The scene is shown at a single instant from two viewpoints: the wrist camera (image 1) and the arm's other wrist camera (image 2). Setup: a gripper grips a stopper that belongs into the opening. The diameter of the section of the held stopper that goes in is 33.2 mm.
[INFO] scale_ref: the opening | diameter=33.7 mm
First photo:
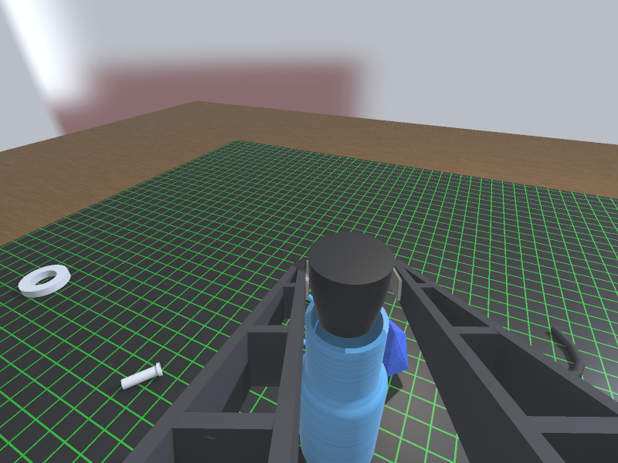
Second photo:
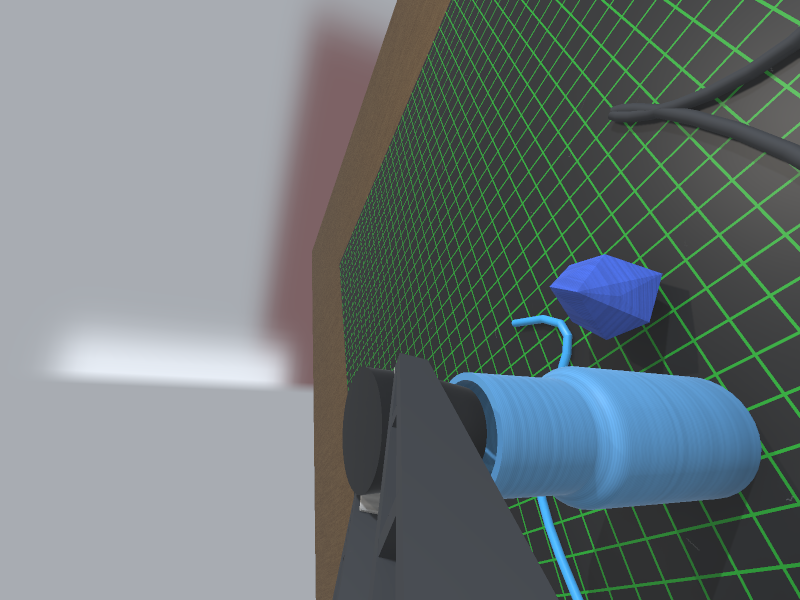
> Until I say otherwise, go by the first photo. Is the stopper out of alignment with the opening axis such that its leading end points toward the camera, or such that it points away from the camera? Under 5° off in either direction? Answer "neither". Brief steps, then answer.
If it were straight, the stopper would be seen about 43° from end-on
It's seen about 43° from end-on
Its tail end leans 43 - 43 = 0°
Answer: neither

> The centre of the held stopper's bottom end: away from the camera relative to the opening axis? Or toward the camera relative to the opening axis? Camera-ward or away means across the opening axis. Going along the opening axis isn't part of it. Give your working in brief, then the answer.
The first photo: leading end at (346, 314), opening at (346, 317)
The second photo: leading end at (462, 429), opening at (465, 433)
Let g be the gap along the axis, d the offset away from the first photo's camera, and s the offset to the right in the first photo
s ≈ -0.3 mm
In the first photo it looks 1.5 mm out along the axis: 0.67 g + 0.74 d = 1.5
In the second photo it looks -1.3 mm across the axis (down is positive): -0.79 d - 0.61 s = -1.3
Solving: g = 0.2 mm, d = 1.9 mm
Answer: Away
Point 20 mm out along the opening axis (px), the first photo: (349, 285)
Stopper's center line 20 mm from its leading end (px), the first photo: (348, 282)
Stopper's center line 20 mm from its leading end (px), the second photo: (405, 428)
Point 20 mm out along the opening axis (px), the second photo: (407, 433)
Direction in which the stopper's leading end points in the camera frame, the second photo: [0.92, 0.13, 0.38]
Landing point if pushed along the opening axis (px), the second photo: (462, 429)
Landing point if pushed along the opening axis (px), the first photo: (346, 314)
